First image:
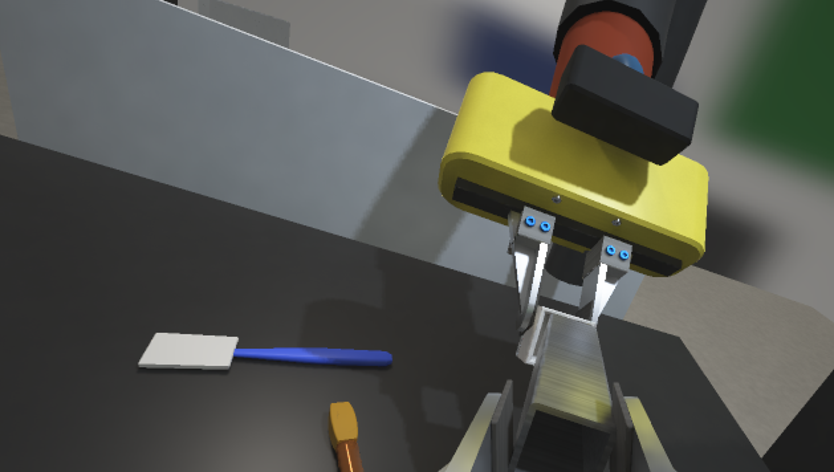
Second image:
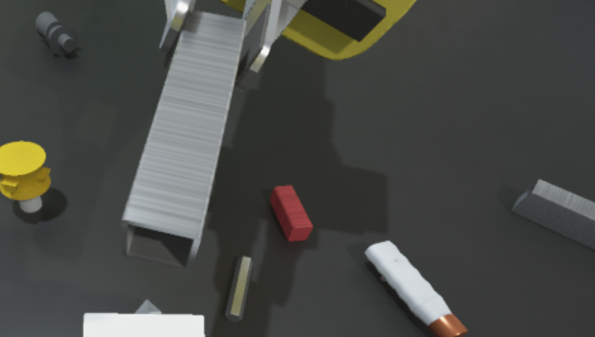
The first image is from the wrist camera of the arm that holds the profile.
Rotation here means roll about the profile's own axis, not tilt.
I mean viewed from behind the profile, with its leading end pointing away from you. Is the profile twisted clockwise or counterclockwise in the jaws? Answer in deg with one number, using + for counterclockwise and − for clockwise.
-18
